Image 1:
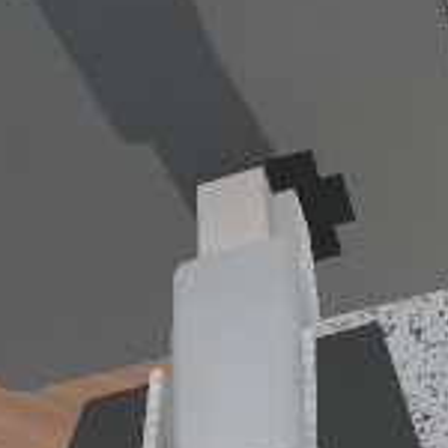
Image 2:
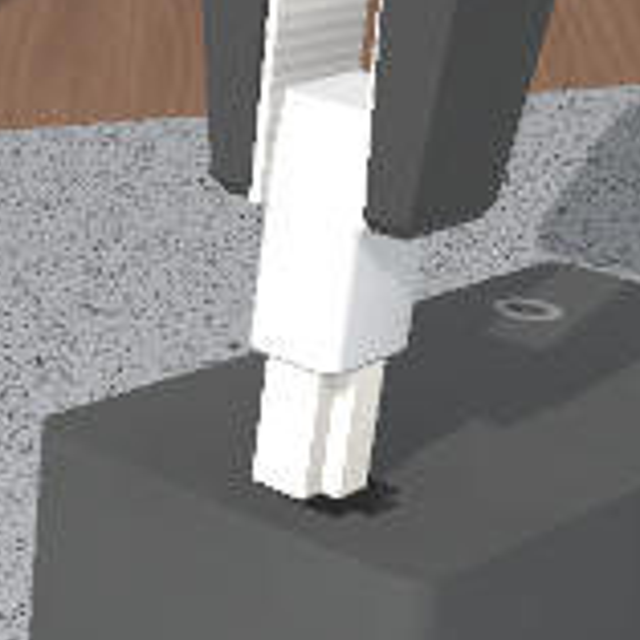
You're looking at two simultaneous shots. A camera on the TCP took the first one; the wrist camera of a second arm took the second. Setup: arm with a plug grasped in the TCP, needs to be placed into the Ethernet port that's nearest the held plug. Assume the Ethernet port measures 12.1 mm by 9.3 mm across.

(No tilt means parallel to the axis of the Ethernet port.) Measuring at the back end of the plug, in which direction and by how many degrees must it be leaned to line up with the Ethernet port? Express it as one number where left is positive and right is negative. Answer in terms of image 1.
+2.5°
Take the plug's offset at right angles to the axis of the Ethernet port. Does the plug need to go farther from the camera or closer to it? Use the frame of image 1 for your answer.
Closer to the camera, by 1.2 mm.
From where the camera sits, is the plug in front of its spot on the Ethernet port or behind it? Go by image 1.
behind
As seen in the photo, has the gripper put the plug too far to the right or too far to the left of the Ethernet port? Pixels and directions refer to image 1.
It has put it too far to the left.
